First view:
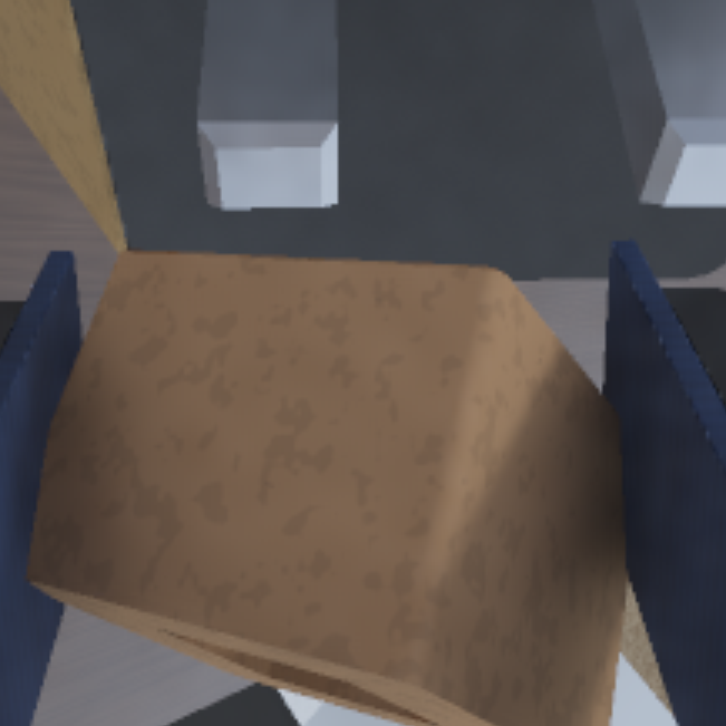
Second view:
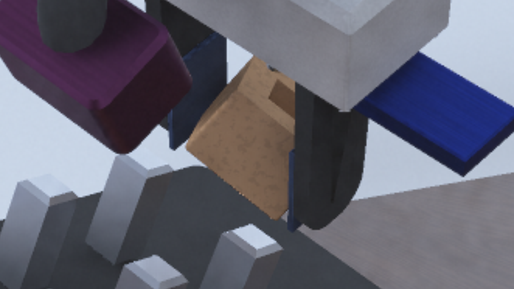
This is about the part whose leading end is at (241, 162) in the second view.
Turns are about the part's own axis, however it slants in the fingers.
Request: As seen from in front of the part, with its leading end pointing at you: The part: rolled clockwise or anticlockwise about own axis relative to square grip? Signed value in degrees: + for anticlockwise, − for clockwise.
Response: -28
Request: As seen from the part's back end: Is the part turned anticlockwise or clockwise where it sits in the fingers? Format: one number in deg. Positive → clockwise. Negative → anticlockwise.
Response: -28
